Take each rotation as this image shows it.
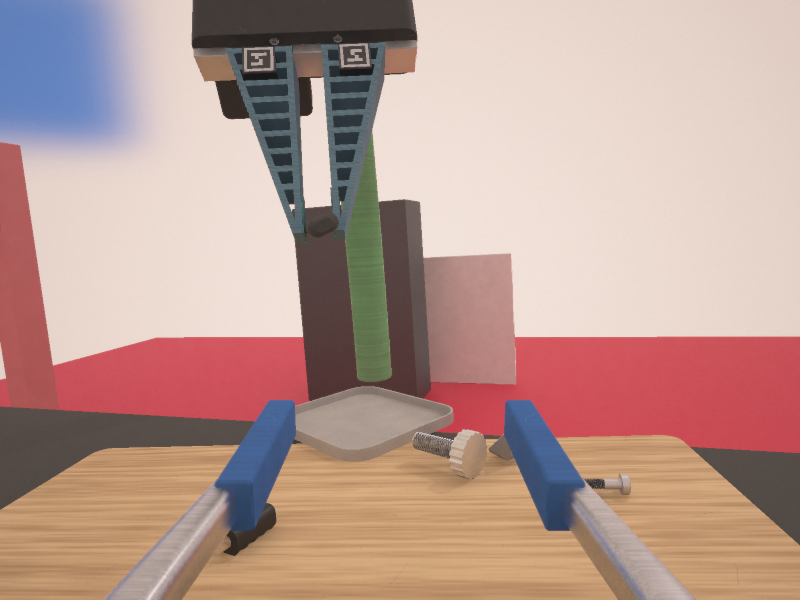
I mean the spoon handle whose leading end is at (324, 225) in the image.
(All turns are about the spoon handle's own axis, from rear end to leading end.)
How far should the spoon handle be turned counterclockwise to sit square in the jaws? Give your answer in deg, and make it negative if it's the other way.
-22
